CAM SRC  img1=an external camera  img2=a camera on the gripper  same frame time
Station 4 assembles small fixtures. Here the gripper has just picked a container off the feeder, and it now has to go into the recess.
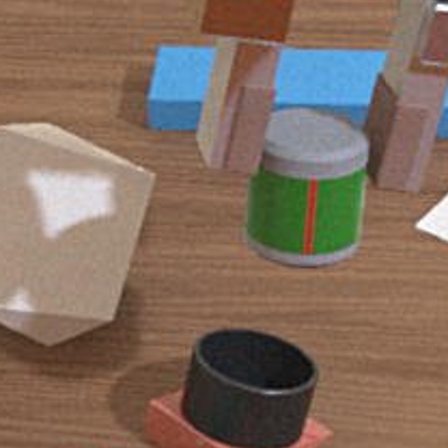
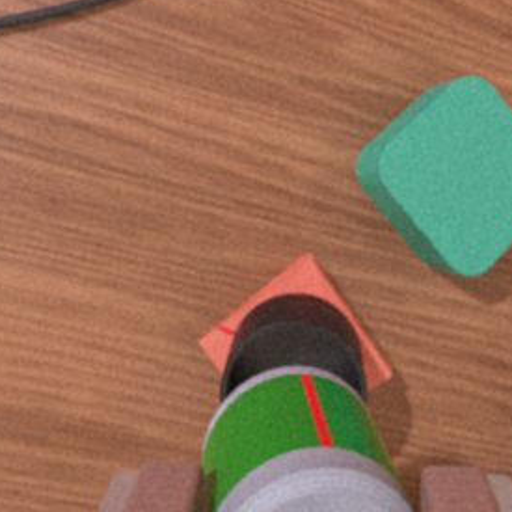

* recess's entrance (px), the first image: [256, 359]
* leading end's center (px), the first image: [300, 244]
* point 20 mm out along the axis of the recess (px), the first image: [272, 296]
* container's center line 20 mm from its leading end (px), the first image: [306, 176]
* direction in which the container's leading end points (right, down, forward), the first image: [-0.02, 0.86, 0.51]
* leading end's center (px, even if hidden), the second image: [288, 446]
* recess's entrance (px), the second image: [293, 394]
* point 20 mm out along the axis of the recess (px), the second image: [290, 442]
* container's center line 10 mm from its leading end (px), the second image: [296, 481]
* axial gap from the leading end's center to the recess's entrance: 43.2 mm
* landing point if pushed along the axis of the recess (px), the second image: [295, 341]
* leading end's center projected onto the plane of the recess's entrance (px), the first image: [265, 383]

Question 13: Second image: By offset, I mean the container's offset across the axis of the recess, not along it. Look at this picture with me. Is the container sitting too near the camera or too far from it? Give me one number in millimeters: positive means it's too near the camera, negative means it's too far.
+13.2 mm

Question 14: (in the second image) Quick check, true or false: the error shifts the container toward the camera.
True

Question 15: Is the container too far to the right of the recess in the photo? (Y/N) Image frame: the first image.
Y
